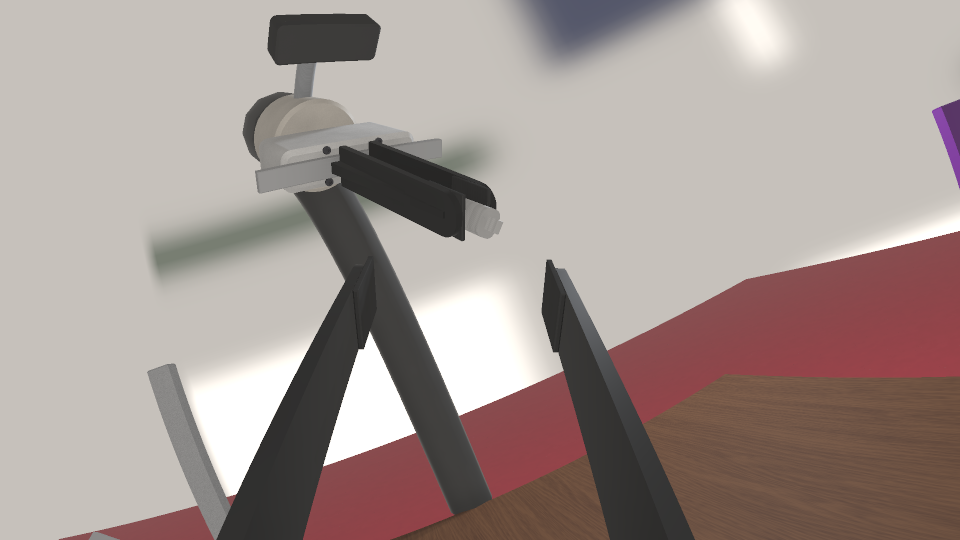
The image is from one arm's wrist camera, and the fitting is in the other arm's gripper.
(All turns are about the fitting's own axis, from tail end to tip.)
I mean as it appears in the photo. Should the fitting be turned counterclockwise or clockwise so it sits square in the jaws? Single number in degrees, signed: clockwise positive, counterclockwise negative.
-28

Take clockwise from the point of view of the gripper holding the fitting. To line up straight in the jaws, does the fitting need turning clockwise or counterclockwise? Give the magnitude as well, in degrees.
clockwise, 28°

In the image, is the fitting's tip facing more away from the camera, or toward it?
toward
